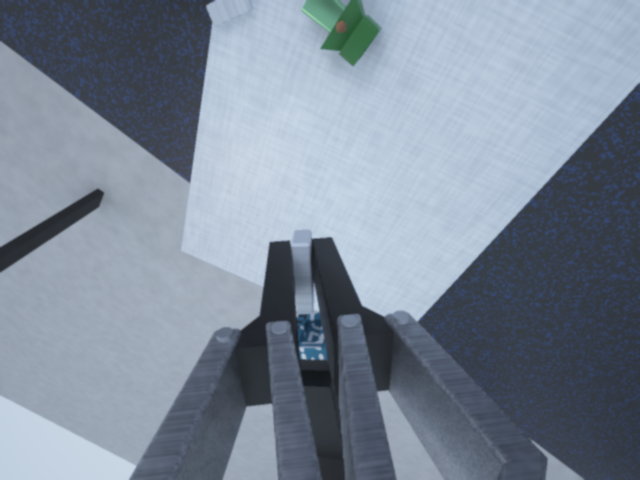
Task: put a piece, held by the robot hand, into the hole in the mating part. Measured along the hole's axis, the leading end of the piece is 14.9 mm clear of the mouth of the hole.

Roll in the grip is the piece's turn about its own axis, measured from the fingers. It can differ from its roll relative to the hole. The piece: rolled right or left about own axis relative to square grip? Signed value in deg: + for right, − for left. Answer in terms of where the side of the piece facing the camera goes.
-8

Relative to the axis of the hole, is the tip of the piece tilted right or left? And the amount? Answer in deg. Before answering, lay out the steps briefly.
Tip at (305, 305)
30 mm back along its center line: (302, 250)
If it were straight, that would be at (293, 251)
The difference has a component of 9.5 px right
At about 2.22 px/mm, that's 9.5 / 2.22 = 4.3 mm
Its back end leans asin(4.3 / 30) = 8° that way, so its tip points left
So: 8 degrees left

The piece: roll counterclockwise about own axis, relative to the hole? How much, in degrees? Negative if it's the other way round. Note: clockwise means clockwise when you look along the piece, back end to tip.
10

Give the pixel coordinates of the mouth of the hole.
(310, 328)

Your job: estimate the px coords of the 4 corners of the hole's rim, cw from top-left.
(305, 317), (323, 317), (316, 340), (297, 340)

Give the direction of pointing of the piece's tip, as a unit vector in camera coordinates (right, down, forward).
[0.03, 0.90, 0.44]

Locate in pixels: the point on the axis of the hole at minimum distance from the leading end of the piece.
(305, 305)

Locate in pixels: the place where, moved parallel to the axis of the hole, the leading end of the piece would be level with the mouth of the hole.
(311, 328)
